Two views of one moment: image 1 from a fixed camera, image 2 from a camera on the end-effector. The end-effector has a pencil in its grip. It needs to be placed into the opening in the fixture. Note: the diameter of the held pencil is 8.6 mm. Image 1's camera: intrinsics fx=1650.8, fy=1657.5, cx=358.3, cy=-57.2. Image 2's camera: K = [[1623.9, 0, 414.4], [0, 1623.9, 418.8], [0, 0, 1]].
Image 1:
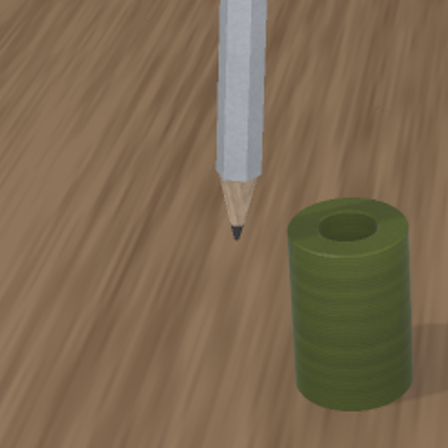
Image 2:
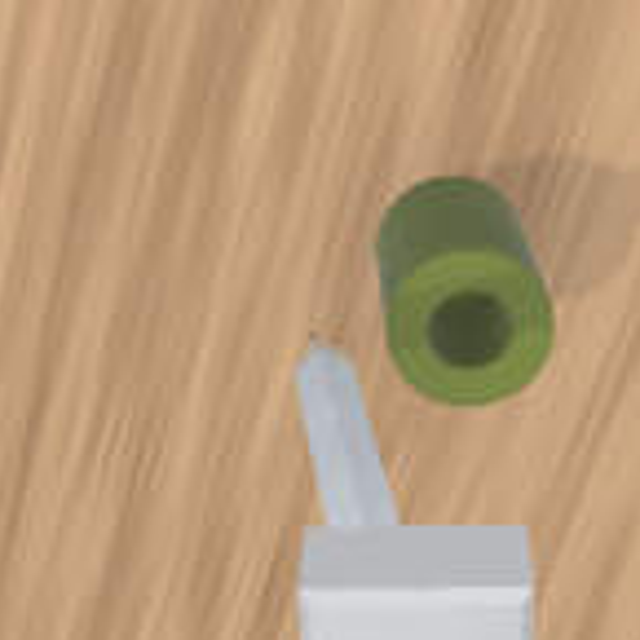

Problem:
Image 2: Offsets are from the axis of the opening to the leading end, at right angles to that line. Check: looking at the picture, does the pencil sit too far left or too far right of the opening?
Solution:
Too far left
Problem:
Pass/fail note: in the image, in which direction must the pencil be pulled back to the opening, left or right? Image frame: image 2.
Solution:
Right
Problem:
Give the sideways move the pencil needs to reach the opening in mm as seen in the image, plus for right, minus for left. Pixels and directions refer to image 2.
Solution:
+21.3 mm
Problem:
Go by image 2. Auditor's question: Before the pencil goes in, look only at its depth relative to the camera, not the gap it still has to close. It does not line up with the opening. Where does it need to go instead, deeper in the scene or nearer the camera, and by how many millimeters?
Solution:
Deeper in the scene, 2.6 mm
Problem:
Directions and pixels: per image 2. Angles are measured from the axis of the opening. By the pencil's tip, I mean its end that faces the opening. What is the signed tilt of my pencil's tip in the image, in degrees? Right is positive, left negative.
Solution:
-5°
